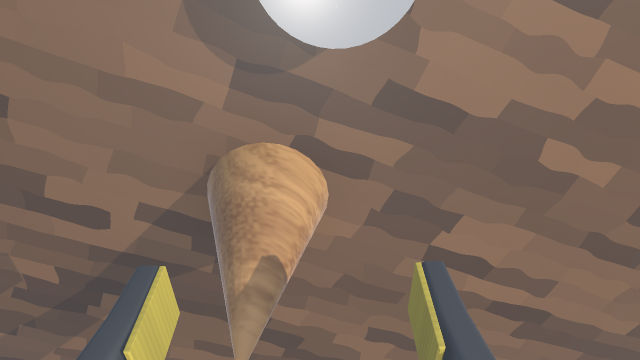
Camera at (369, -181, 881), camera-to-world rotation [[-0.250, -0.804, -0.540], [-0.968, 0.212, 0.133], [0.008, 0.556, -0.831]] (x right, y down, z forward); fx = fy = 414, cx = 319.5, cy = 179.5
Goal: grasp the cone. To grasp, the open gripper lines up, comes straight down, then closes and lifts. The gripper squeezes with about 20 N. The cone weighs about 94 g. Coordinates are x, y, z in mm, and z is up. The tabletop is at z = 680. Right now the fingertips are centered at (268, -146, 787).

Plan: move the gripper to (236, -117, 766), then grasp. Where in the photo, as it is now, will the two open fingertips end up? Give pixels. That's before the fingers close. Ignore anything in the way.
(156, 314) and (342, 311)

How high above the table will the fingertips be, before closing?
86 mm

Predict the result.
It's held firmly, and lifts cleanly.
